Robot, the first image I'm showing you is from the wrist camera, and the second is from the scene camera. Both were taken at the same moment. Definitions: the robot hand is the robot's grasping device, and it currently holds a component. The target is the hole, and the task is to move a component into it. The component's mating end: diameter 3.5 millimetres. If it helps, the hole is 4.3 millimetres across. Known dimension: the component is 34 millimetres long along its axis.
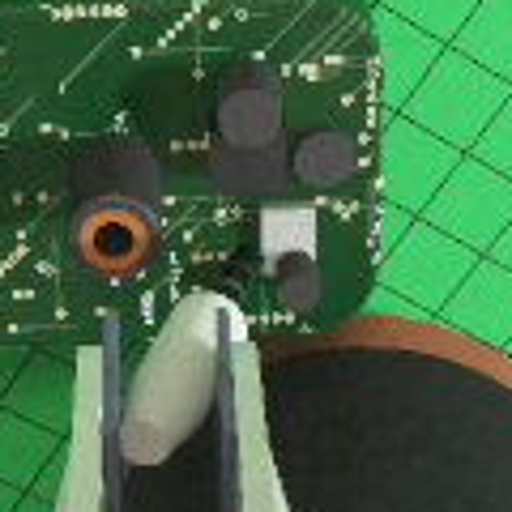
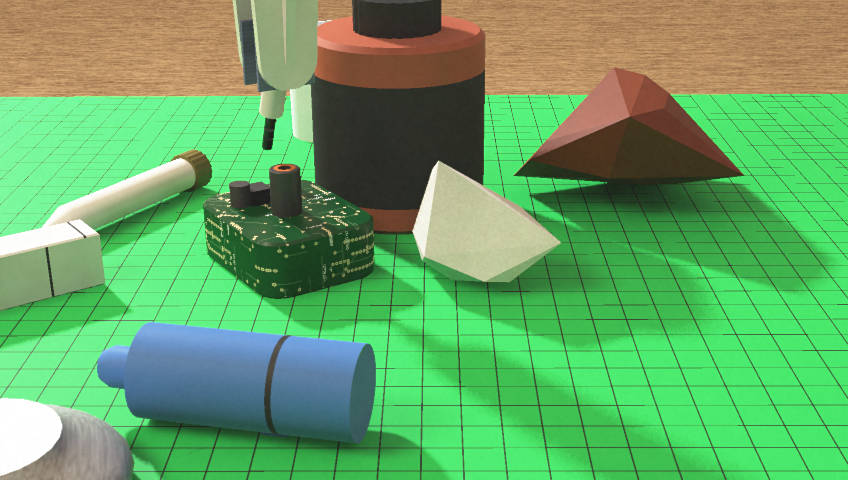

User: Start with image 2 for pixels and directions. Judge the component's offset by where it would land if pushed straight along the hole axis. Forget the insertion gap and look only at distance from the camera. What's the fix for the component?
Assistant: Move it toward the camera.
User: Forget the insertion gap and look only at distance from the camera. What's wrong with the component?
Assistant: Too far from the camera.
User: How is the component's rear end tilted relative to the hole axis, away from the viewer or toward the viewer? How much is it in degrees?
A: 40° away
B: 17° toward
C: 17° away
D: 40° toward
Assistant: B
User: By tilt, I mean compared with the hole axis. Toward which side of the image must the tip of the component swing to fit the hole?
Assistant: Right
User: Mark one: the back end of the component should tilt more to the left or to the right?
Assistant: left
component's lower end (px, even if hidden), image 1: (250, 255)
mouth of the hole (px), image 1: (113, 240)
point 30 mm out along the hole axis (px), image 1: (110, 399)
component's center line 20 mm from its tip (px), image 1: (191, 358)
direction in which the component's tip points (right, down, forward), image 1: [0.30, -0.57, 0.76]
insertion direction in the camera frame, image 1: [-0.02, -0.57, 0.82]
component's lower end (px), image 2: (266, 148)
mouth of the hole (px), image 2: (284, 167)
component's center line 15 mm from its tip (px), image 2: (271, 109)
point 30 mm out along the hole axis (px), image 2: (279, 75)
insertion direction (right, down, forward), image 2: [0.01, 0.93, 0.38]
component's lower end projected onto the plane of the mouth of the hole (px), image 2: (267, 156)
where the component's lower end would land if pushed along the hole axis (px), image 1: (249, 242)
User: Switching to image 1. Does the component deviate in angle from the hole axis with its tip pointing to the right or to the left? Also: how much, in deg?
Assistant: right, 19°
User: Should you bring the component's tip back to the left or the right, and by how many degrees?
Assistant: The left, 19°
